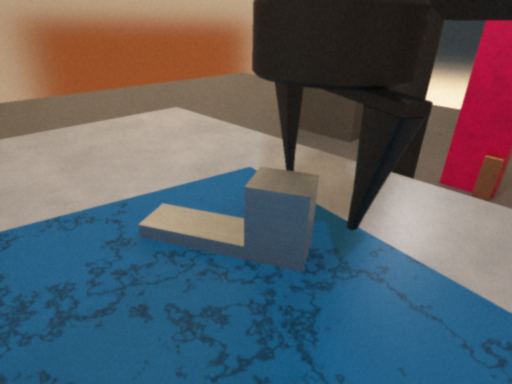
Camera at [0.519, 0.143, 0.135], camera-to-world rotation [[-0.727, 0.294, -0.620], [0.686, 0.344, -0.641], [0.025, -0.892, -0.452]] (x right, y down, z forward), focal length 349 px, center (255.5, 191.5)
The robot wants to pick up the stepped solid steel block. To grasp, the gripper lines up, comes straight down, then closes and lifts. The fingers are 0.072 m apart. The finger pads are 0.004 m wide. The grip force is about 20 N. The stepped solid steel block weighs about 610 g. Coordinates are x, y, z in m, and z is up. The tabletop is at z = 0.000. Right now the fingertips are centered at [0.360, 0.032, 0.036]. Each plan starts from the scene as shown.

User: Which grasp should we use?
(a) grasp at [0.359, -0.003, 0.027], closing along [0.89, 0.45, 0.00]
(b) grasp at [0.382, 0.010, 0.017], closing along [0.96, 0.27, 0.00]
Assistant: (b)

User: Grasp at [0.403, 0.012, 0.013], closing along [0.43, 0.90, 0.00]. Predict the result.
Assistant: It slips out as the fingers close.

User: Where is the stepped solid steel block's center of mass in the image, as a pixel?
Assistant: [256, 221]

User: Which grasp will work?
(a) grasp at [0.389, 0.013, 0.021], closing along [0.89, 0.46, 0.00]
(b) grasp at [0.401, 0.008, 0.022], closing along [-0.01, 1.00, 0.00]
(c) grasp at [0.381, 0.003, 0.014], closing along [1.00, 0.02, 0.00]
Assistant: (a)
